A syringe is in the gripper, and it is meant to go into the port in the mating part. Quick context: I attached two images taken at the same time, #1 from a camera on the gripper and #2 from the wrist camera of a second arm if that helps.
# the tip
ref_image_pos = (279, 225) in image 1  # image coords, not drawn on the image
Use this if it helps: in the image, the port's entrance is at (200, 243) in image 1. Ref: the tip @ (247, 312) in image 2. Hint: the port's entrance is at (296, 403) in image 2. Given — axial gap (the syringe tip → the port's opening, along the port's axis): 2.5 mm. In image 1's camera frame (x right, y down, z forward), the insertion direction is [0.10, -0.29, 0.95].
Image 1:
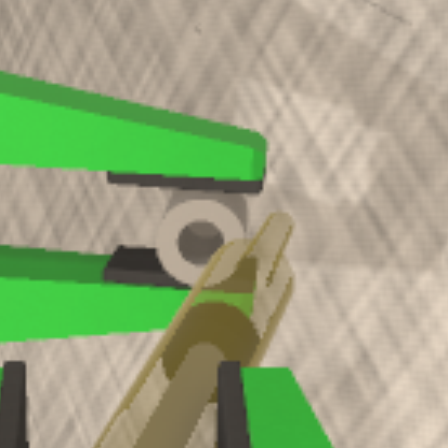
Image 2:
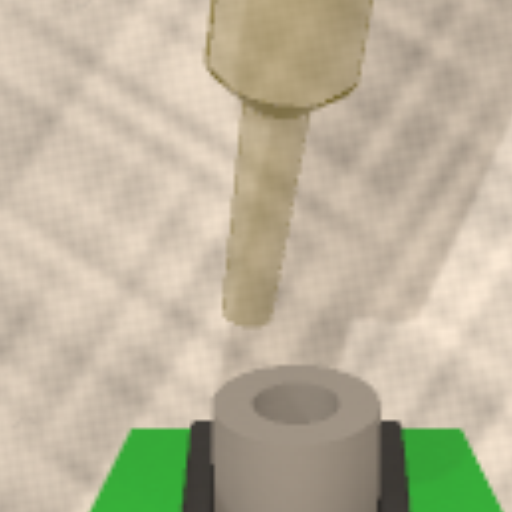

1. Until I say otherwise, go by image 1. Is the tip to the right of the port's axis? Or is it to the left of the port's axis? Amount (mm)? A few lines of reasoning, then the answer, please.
Tip at (279, 225), port at (200, 243)
Gap along the axis ≈ 2.5 mm
Pushed straight in, it lands at (279, 221)
Its miss has a component of 78.4 px to the right
Scale that way ≈ 6.74 px/mm
Offset = 78.4 / 6.74 = 11.6 mm
So: 11.6 mm right
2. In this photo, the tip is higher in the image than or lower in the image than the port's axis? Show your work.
Tip at (279, 225), port at (200, 243)
Gap along the axis ≈ 2.5 mm
Pushed straight in, it lands at (279, 221)
Its miss has a component of 23.0 px toward the top of the picture
Scale that way ≈ 6.54 px/mm
Offset = 23.0 / 6.54 = 3.5 mm
So: Higher
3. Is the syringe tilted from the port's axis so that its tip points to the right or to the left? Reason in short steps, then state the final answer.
Tip at (279, 225)
50 mm back along its center line: (206, 360)
If it were straight, that would be at (280, 314)
The difference has a component of 72.9 px to the left
At about 8.6 px/mm, that's 72.9 / 8.6 = 8.5 mm
Its tail end leans asin(8.5 / 50) = 10° that way, so its tip points to the right
So: Right
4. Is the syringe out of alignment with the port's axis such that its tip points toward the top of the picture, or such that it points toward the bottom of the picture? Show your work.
Tip at (279, 225)
50 mm back along its center line: (206, 360)
If it were straight, that would be at (280, 314)
The difference has a component of 50.8 px toward the bottom of the picture
At about 8.18 px/mm, that's 50.8 / 8.18 = 6.2 mm
Its tail end leans asin(6.2 / 50) = 7° that way, so its tip points toward the top of the picture
So: Up
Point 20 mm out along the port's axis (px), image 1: (193, 274)
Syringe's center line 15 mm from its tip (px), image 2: (269, 158)
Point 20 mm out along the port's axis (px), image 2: (296, 165)
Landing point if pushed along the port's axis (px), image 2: (247, 339)
